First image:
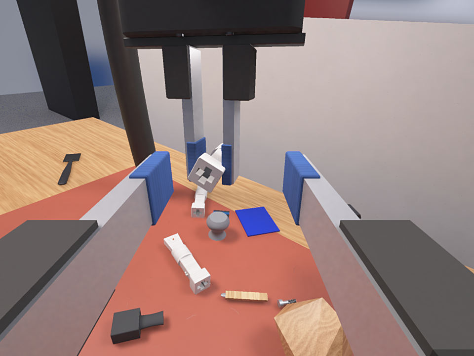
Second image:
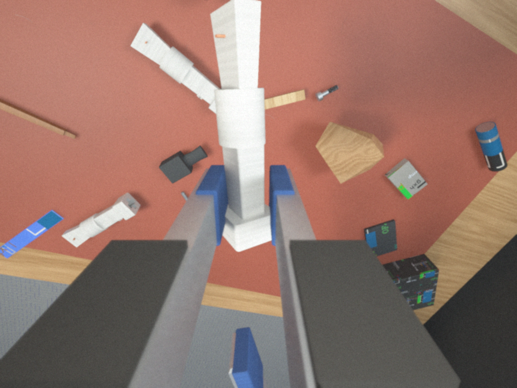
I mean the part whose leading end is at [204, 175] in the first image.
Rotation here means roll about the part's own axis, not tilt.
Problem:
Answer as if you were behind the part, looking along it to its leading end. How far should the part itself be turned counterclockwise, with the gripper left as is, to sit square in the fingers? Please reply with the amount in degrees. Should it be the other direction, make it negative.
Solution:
-29.8

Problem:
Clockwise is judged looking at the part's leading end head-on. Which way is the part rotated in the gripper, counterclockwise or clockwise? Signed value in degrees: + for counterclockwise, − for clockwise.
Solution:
-29.8
